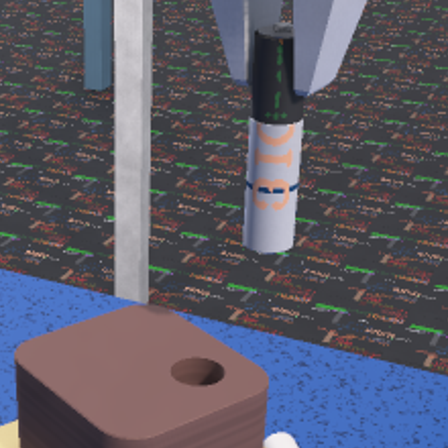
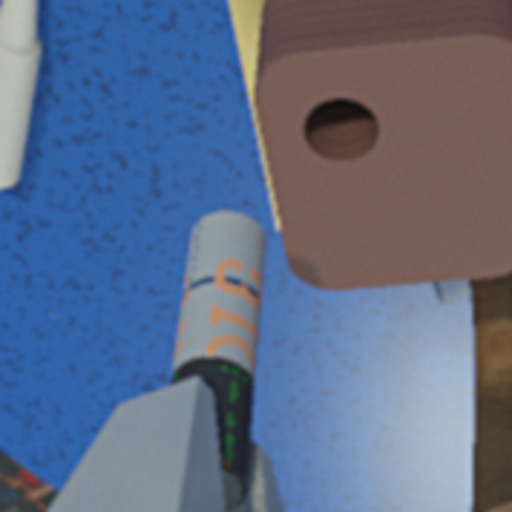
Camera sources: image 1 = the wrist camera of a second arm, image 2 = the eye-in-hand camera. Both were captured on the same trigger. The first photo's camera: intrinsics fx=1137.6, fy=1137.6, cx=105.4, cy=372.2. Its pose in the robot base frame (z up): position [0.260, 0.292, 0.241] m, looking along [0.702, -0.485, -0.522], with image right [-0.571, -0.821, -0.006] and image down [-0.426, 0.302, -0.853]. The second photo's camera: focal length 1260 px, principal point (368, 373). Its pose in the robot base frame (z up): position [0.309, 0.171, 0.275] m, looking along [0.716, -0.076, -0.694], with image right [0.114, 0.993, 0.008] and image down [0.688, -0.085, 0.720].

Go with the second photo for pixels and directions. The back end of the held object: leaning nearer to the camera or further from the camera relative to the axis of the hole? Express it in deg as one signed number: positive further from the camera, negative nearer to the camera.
1
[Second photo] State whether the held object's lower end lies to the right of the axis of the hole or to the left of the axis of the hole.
Left
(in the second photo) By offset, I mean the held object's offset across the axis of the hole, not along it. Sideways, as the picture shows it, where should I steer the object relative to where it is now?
Further right
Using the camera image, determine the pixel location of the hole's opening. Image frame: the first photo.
(197, 371)
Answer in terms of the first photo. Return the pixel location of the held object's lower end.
(267, 244)
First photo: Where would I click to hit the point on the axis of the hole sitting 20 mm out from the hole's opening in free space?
(201, 289)
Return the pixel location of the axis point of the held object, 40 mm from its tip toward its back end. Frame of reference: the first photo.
(281, 52)
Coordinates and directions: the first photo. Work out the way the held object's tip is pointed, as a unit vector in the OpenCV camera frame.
[0.01, 0.86, 0.50]
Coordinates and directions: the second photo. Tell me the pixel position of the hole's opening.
(341, 130)
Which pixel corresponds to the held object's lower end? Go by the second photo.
(229, 238)
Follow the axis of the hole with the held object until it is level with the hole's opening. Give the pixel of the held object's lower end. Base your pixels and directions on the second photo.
(241, 123)
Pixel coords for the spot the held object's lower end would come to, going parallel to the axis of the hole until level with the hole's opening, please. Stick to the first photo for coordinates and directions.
(259, 356)
